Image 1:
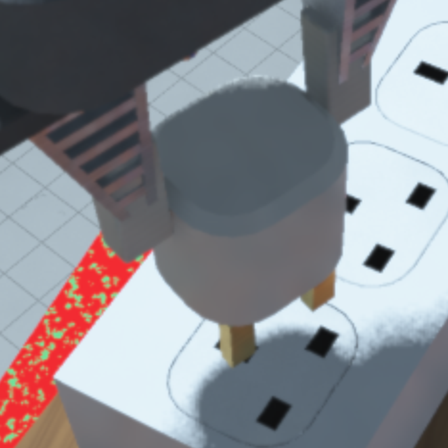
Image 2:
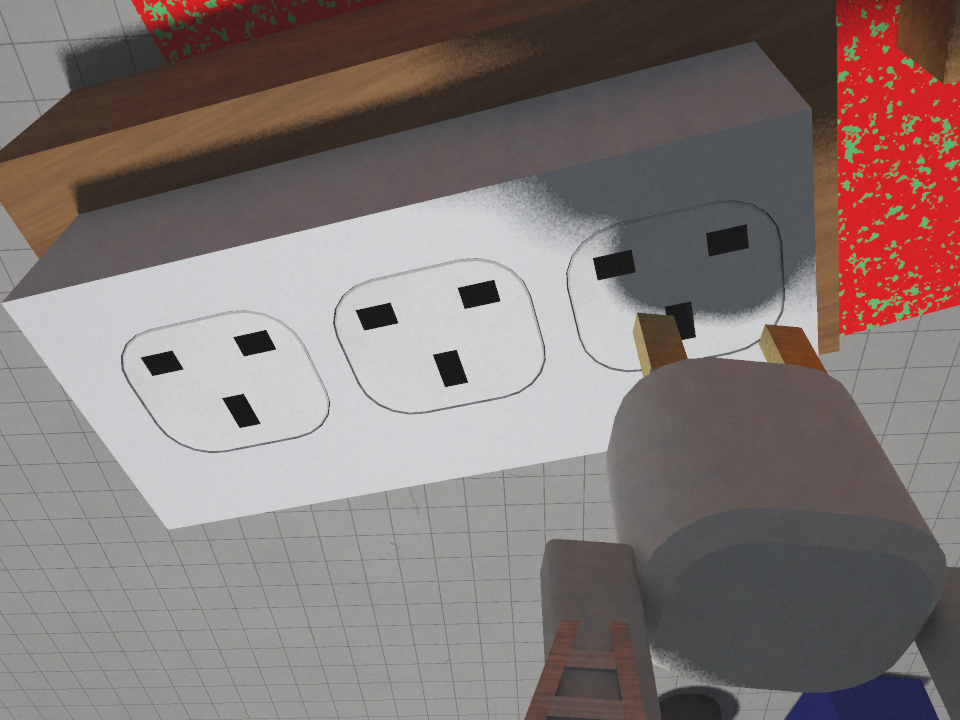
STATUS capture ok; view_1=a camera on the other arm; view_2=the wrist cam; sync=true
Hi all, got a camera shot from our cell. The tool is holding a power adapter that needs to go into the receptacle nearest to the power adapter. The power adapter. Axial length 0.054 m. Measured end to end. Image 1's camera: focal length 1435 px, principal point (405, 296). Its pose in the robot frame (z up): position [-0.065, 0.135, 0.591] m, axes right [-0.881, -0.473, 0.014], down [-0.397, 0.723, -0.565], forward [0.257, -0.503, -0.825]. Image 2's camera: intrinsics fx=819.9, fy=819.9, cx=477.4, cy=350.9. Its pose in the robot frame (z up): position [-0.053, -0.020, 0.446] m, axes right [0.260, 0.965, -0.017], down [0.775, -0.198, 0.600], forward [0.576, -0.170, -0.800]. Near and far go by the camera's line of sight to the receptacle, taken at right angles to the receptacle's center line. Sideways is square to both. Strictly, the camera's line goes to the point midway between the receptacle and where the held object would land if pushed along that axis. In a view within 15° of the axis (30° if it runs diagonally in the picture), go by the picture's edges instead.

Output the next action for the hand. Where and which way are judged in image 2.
Tilt the power adapter's rear end 4 degrees further from the camera, pivoting on its leading end. Twist it 20 degrees anticlockwise, as seen from its rear end. Move the power adapter 1.0 mm nearer to the camera. Then guide it straight in.
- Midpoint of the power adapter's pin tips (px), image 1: (251, 298)
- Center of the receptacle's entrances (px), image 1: (263, 360)
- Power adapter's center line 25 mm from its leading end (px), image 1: (248, 232)
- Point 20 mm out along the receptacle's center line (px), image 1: (257, 312)
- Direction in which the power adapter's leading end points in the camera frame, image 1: [-0.07, 0.54, 0.84]
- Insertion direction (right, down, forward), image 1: [-0.01, 0.56, 0.83]
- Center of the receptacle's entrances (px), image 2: (676, 292)
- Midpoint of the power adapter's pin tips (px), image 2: (702, 373)
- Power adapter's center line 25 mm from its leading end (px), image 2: (735, 466)
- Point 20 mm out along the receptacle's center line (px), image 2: (695, 352)
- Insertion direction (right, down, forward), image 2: [0.02, -0.60, 0.80]
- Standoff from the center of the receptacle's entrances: 25.0 mm
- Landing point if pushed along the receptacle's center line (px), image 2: (677, 296)
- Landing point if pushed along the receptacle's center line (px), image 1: (259, 359)
